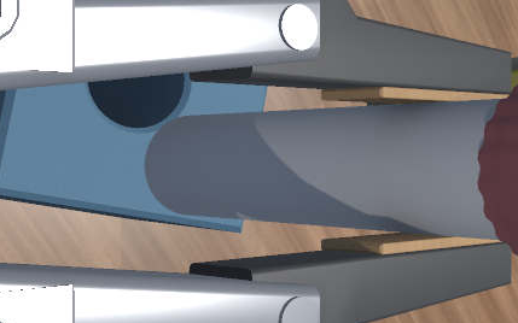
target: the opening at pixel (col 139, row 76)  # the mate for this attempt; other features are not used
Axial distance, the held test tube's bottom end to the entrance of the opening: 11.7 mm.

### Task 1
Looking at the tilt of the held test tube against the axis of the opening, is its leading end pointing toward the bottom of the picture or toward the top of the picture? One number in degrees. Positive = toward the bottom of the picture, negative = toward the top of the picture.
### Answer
1
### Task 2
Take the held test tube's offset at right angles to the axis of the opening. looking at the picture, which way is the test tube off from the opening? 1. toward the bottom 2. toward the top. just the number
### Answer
1
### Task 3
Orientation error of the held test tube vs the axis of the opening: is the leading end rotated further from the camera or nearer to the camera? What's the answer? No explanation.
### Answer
further
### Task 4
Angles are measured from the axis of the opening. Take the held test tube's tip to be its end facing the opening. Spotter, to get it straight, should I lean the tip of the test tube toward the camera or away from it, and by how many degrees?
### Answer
Toward the camera, 2°
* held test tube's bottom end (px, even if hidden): (189, 165)
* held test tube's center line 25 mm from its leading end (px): (272, 166)
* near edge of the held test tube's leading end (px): (146, 166)
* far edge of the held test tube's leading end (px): (230, 163)
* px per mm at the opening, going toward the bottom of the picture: 6.0
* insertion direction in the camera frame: [-0.73, -0.02, 0.69]
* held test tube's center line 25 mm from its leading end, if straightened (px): (276, 169)
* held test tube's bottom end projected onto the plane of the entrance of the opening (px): (154, 163)
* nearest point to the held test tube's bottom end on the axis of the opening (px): (174, 74)
